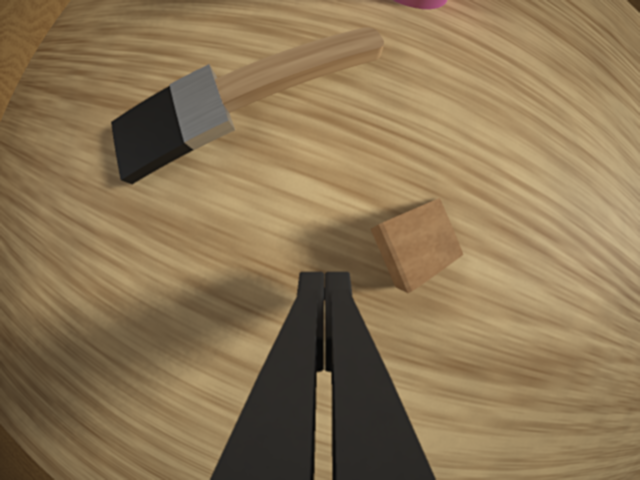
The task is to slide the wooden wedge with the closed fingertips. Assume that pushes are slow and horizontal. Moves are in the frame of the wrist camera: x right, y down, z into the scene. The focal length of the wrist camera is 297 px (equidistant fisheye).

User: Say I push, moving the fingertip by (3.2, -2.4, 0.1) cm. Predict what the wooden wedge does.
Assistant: It slides, and turns clockwise by about 20° (seen from above).
